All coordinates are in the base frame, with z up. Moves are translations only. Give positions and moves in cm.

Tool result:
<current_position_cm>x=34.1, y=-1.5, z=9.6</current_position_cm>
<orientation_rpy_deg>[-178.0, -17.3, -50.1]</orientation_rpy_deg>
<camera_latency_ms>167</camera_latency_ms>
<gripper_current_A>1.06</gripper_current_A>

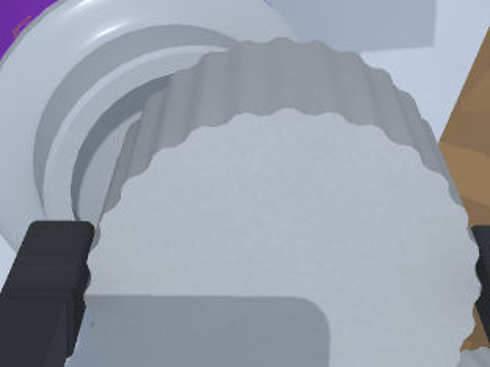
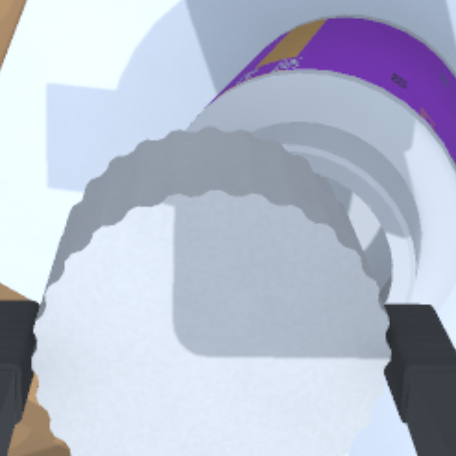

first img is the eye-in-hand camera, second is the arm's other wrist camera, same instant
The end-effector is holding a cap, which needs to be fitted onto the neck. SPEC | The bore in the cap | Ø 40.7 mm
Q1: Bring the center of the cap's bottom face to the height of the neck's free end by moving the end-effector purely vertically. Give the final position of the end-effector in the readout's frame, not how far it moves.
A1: x=34.1, y=-1.5, z=8.9
